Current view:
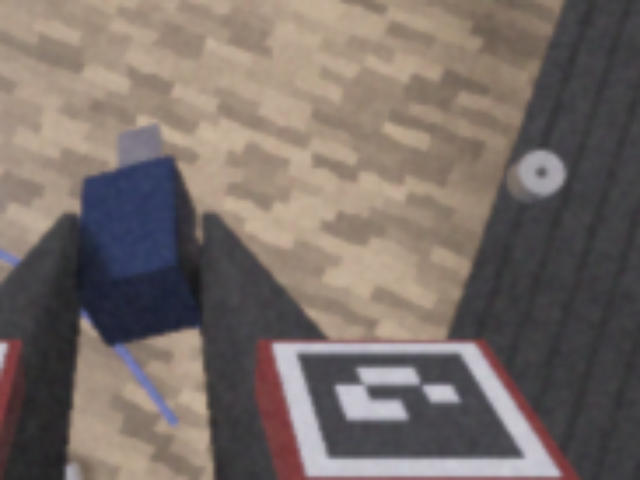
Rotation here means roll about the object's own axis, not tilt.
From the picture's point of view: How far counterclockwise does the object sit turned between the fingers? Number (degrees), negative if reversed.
19

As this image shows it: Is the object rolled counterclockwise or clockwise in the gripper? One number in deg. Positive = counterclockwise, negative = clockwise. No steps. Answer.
19

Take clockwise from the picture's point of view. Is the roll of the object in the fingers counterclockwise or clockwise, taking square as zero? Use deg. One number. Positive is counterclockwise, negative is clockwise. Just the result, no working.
19
